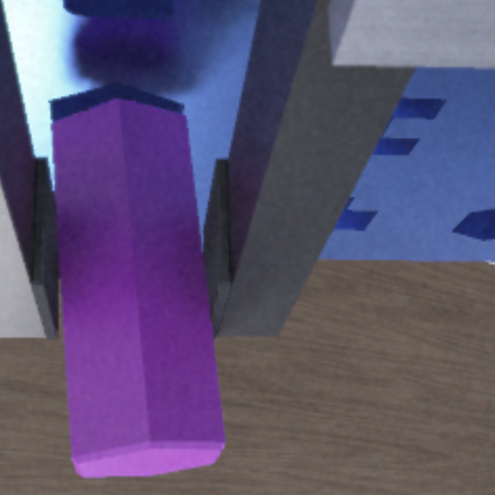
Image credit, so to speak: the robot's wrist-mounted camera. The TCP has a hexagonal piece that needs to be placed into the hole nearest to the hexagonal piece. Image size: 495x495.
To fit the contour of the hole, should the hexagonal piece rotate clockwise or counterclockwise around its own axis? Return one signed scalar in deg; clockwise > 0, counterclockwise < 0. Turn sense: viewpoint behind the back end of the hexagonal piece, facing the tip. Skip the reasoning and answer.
1.5
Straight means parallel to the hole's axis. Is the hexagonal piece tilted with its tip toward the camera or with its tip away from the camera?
It's tilted 3.2° with its tip away from the camera.
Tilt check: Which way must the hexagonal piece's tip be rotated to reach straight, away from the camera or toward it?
The tip must be rotated 3.2° toward the camera.
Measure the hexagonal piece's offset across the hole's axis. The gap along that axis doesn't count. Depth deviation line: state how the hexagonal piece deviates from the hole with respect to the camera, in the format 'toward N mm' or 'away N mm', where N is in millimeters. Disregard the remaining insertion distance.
toward 7.6 mm
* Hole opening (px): (116, 120)
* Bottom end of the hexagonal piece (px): (119, 134)
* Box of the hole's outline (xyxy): [49, 85, 184, 150]
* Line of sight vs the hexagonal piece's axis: 60.7 degrees
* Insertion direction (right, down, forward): [-0.02, -0.96, 0.29]
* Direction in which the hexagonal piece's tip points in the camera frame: [-0.11, -0.93, 0.34]
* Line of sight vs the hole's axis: 63.0 degrees
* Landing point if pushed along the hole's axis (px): (119, 100)
